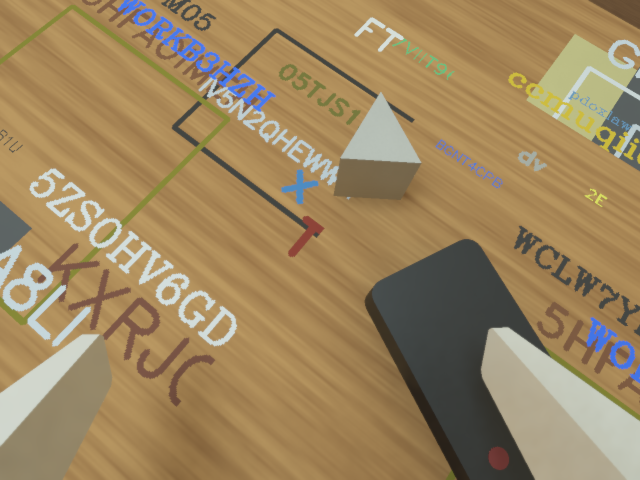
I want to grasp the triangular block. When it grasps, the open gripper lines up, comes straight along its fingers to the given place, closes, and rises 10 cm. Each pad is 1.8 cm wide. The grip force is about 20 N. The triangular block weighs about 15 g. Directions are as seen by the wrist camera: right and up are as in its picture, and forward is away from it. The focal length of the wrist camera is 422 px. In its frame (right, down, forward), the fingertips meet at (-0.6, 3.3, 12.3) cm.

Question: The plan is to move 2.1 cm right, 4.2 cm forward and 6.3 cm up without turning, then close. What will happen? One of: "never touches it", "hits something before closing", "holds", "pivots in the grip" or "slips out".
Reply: holds

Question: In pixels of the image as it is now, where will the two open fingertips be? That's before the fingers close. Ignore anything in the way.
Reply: (216, 162) and (495, 163)

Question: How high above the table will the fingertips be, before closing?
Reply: 2.7 cm
